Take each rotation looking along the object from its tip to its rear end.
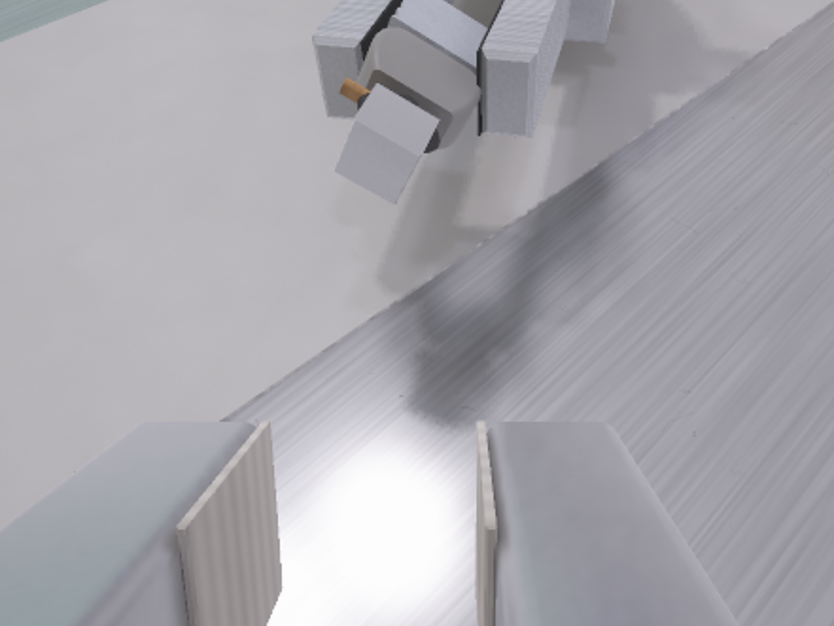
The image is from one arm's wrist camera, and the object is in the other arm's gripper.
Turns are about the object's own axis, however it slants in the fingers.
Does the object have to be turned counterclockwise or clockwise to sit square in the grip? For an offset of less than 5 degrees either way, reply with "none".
Counterclockwise

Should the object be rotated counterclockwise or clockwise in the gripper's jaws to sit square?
Counterclockwise
